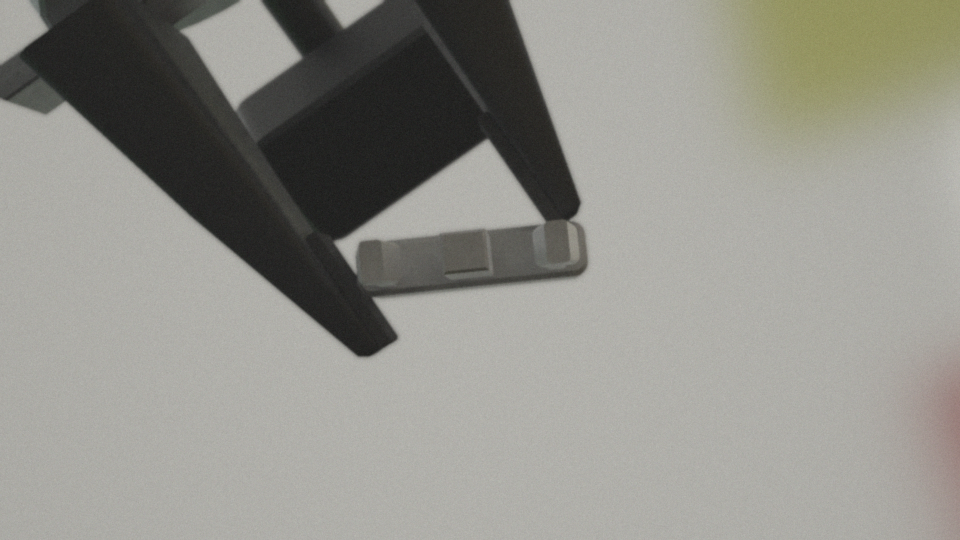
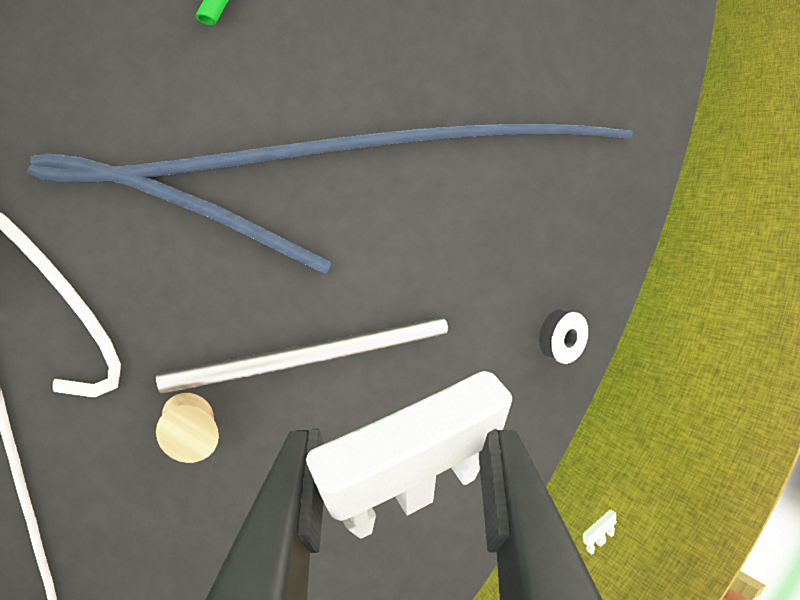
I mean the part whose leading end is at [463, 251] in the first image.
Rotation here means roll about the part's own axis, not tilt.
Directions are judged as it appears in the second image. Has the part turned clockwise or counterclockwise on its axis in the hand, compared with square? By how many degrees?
Counterclockwise, 29°
